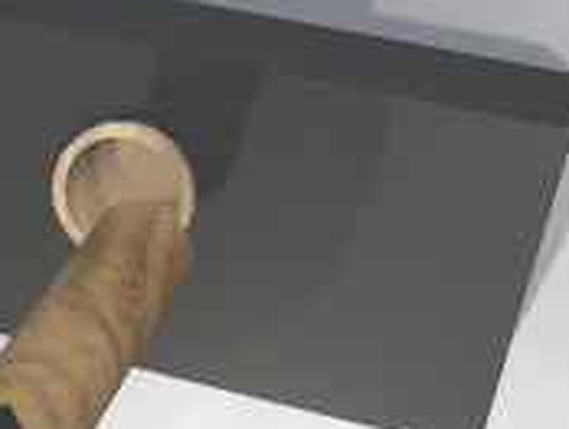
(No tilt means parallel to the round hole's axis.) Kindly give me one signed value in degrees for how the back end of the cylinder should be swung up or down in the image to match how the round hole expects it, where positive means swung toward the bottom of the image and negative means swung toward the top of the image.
-5°

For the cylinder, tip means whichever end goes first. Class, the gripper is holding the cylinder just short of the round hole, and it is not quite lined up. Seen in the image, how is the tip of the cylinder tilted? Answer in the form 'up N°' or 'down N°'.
up 5°

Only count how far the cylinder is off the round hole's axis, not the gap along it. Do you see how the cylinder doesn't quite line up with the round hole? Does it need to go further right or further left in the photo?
It needs to go further left.

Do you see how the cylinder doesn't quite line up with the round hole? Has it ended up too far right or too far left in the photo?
It's ended up too far right.

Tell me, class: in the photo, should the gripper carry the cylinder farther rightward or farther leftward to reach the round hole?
It should carry it farther leftward.

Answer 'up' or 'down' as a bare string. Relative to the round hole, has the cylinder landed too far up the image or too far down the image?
down
